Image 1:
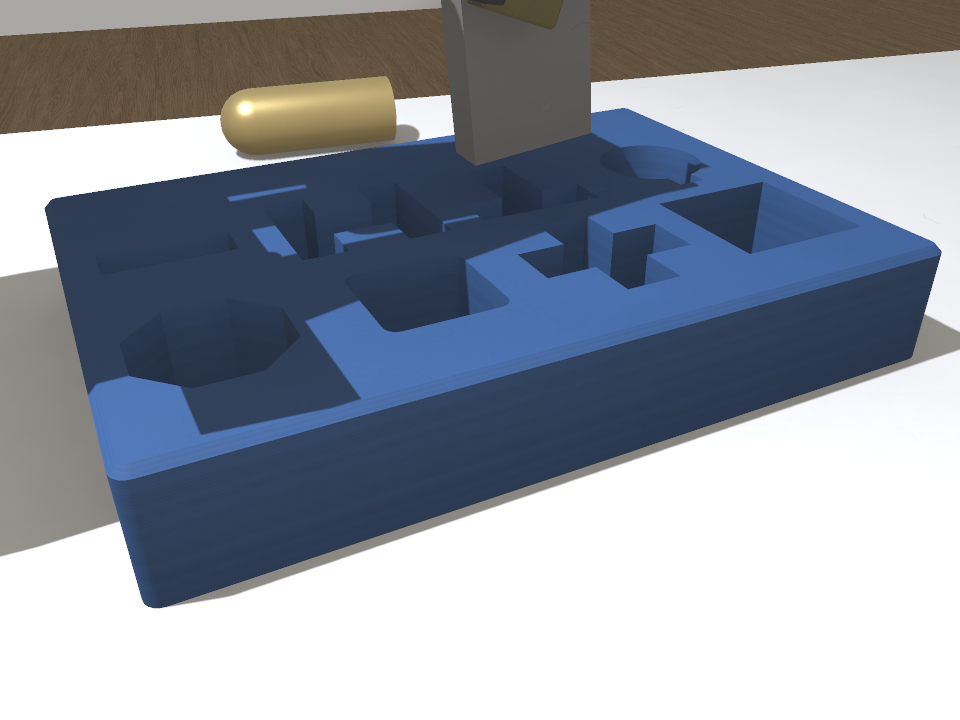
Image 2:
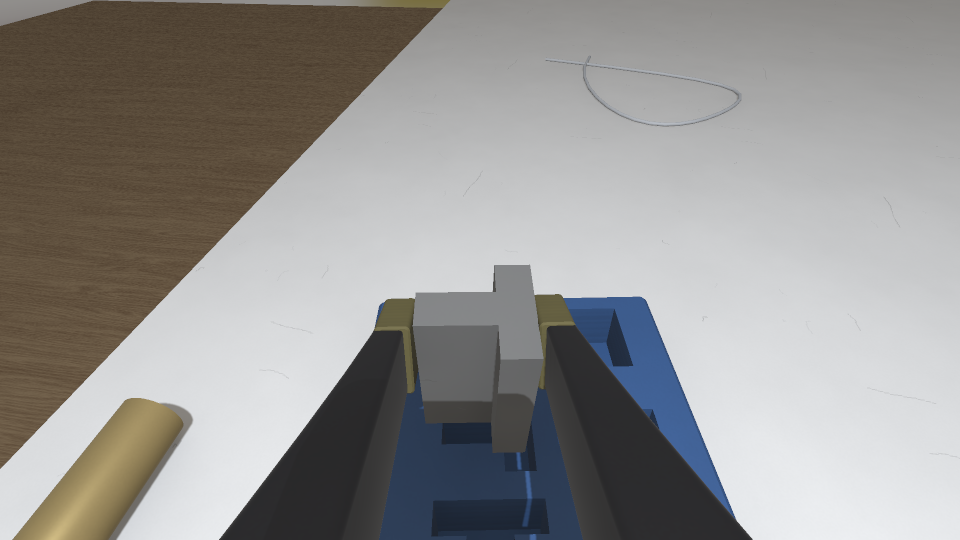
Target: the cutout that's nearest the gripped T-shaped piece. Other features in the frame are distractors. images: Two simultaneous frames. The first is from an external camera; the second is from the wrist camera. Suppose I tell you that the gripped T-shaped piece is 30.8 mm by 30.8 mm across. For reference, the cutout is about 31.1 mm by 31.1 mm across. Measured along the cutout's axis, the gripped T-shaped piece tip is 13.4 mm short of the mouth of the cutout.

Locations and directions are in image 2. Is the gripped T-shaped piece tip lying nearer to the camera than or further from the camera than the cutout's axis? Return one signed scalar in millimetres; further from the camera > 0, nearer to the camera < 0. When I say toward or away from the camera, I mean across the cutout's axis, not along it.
0
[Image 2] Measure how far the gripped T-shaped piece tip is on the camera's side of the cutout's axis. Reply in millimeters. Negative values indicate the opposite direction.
0
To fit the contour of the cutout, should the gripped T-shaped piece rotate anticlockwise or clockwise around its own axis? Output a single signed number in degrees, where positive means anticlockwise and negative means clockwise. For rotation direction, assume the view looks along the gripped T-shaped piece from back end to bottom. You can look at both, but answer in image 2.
-0.6
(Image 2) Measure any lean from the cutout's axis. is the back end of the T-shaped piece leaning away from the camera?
no
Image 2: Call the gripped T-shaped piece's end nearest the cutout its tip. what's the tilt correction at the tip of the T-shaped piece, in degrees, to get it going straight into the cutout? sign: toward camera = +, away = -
+5.6°
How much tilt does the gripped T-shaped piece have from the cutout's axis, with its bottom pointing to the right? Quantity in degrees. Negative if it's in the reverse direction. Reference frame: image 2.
-1.6
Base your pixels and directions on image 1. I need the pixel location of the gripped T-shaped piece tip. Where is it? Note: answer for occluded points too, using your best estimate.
[502, 129]
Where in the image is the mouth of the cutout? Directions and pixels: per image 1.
[511, 187]
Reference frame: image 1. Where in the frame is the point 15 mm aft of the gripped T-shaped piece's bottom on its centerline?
[498, 67]
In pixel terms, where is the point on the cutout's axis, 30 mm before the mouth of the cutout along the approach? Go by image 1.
[513, 63]
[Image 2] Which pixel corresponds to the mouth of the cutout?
[487, 428]
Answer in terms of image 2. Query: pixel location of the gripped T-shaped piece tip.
[473, 406]
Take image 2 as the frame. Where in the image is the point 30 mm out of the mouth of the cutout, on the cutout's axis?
[486, 374]
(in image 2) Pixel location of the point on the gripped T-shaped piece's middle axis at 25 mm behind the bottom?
[474, 364]
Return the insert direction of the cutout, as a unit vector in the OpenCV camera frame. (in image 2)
[0.01, 0.77, 0.64]
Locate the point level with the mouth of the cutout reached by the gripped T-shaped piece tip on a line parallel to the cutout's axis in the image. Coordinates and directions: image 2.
[474, 429]
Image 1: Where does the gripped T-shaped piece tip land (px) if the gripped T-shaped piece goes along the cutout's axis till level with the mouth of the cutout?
[502, 182]
